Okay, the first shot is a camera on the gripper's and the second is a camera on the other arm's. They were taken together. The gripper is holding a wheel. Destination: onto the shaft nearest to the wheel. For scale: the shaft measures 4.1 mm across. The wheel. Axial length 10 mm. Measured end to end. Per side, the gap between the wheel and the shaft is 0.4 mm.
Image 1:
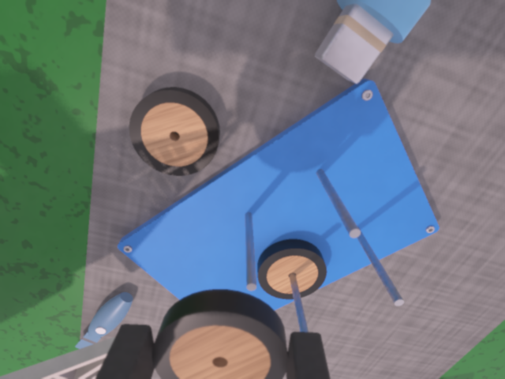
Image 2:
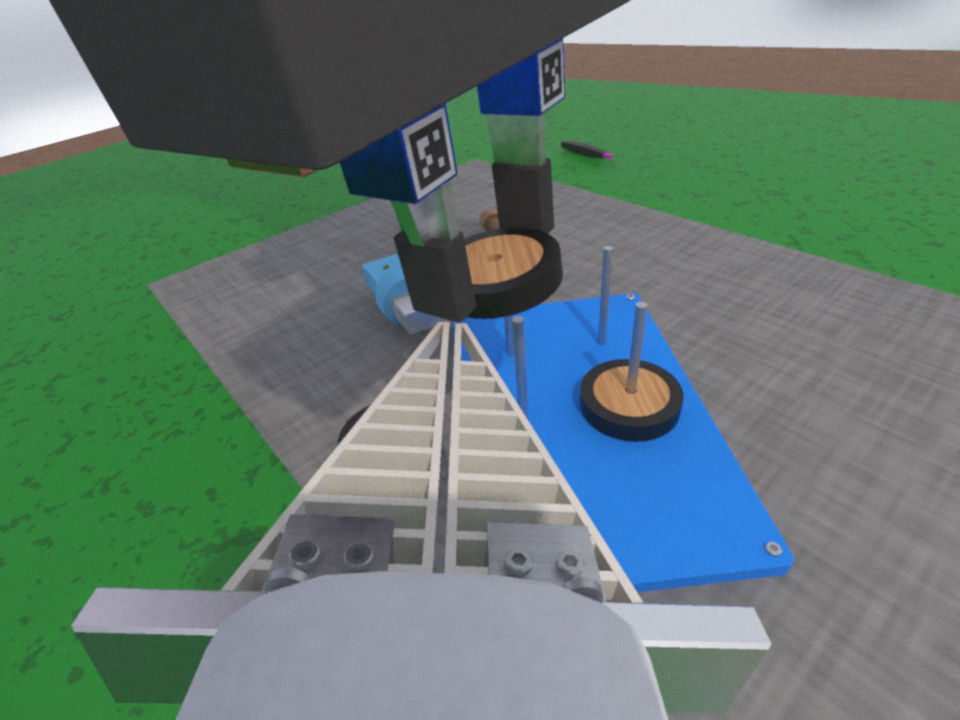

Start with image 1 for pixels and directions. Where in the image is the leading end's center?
[223, 335]
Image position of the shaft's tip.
[251, 287]
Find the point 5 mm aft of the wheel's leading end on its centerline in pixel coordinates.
[221, 348]
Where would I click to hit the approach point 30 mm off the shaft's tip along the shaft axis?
[254, 361]
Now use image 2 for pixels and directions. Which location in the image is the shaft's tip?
[517, 319]
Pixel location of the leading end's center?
[499, 283]
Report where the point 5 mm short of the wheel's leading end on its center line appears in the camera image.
[497, 270]
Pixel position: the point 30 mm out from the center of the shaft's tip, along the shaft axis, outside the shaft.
[513, 245]
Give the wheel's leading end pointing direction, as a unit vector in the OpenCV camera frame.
[0.19, 0.76, 0.62]
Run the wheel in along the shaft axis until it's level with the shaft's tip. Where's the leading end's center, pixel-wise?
[503, 334]
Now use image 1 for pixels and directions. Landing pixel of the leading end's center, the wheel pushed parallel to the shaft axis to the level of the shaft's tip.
[226, 287]
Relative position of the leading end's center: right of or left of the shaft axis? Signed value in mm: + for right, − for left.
-10.3
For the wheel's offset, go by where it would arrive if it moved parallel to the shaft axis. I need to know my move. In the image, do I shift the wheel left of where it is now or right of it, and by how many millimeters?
Right of it, 10.3 mm
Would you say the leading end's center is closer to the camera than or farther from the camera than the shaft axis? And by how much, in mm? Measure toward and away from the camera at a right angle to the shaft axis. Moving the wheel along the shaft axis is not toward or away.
0.2 mm closer
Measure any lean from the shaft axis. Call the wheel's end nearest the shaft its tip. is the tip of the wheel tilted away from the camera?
yes
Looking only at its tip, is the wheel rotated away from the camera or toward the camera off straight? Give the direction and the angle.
Away from the camera, 5°
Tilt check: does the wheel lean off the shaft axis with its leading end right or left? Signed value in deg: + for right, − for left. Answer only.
3
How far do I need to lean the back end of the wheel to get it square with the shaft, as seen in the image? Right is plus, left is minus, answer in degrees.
3°
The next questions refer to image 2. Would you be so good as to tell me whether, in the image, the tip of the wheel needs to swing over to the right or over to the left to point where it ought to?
It needs to swing 6° over to the left.
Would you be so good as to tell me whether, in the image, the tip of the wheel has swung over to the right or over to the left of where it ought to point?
It has swung 6° over to the right.
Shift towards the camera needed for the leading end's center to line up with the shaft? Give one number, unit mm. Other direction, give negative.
-8.7
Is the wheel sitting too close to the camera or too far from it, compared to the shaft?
Too close
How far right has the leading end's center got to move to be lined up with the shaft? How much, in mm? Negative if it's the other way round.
5.5
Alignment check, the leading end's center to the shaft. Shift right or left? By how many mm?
5.5 mm right
